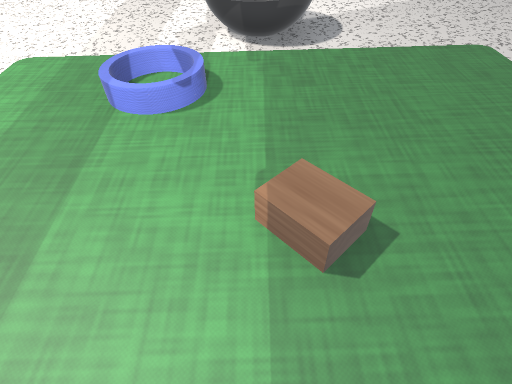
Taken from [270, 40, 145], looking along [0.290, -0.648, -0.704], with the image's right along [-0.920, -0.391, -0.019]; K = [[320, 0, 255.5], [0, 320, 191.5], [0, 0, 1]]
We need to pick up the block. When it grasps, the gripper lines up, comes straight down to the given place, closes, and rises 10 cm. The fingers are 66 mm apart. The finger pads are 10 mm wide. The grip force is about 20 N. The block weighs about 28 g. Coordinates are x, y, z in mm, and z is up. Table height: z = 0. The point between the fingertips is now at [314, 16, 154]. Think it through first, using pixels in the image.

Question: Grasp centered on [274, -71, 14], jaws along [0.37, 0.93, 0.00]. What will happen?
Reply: Open fingertips: [296, 268] and [370, 195]
Their height above the table: 14 mm
Way in: clear.
The fingers overlap it by 10 mm from their tips.
Width at the pads: 39 mm
Once gripped, the pads press on it head-on.
Weight: about 28 g
Center of mass: [311, 210], 18 mm horizontally from the middle of where it's gripped
The pads can hold that.
Answer: It's held firmly, and lifts cleanly.
